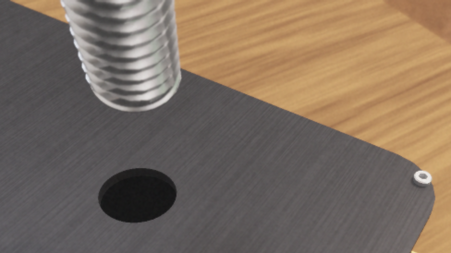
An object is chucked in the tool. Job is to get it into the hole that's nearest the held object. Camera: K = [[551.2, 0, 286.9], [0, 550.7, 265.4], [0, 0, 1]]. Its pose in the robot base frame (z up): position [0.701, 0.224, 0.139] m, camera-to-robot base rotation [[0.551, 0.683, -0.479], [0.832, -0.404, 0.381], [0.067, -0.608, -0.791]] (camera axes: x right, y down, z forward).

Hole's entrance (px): [137, 194]
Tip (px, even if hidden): [135, 77]
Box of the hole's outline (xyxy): [98, 168, 176, 222]
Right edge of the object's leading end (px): [176, 72]
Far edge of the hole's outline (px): [133, 168]
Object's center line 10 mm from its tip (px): [126, 35]
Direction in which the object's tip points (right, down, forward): [-0.12, 0.34, 0.93]
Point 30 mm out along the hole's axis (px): [112, 73]
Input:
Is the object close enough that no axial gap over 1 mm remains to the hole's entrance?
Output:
No
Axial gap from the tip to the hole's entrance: 31 mm
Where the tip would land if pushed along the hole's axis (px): [156, 200]
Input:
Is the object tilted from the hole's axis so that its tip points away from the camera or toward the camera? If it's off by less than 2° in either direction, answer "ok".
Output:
Away
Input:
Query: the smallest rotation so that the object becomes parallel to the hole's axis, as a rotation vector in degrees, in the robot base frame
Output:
[-7, -16, 0]
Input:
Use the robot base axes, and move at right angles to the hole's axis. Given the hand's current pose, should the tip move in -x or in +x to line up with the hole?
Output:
-x
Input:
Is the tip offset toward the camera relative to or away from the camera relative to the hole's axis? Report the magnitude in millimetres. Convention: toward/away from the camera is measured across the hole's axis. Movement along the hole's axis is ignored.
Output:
Toward, 3 mm
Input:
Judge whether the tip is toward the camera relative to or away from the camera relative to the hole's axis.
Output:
Toward
